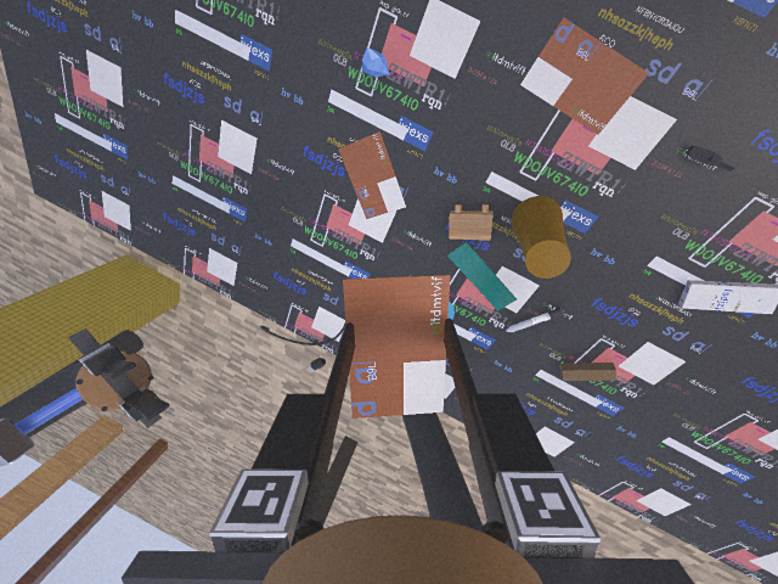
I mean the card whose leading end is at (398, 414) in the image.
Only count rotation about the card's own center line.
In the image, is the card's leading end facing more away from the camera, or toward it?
away

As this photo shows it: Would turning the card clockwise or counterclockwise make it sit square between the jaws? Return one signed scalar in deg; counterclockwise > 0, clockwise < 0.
-6
